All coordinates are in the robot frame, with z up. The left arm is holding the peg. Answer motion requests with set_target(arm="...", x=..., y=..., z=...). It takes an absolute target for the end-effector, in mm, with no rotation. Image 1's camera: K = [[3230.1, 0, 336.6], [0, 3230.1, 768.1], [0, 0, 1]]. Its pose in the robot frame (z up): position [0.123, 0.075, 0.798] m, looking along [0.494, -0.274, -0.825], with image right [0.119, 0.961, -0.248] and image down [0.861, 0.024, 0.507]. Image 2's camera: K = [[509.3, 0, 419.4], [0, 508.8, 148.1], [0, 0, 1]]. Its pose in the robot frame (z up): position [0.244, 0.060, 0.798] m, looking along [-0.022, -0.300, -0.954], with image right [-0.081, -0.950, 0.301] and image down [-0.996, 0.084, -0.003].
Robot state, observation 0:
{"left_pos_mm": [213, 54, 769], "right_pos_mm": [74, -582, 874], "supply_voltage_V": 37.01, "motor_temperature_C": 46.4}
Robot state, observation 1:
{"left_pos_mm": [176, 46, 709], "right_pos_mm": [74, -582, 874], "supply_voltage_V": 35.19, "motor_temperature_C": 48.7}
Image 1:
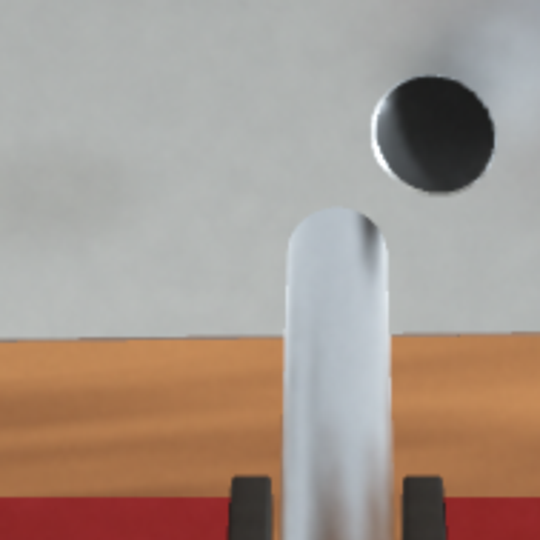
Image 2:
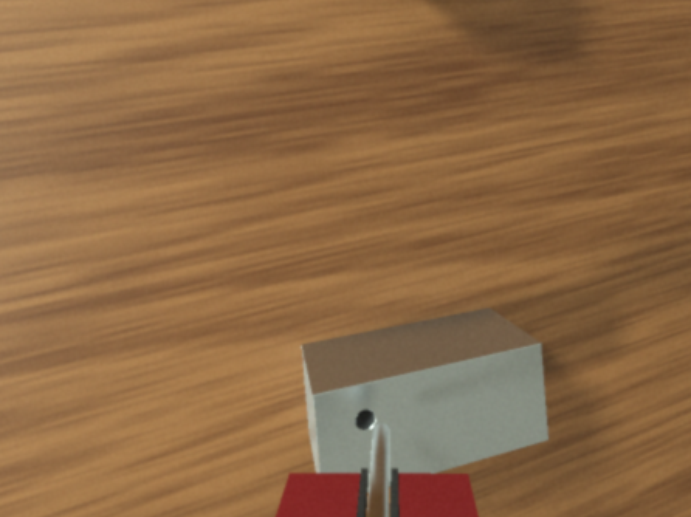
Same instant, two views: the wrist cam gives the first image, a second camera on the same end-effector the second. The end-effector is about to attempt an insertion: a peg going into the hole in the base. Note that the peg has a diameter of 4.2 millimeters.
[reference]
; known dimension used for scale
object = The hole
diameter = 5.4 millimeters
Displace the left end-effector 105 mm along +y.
set_target(arm="left", x=176, y=151, z=709)
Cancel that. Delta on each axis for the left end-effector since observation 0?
[-37, -8, -60]
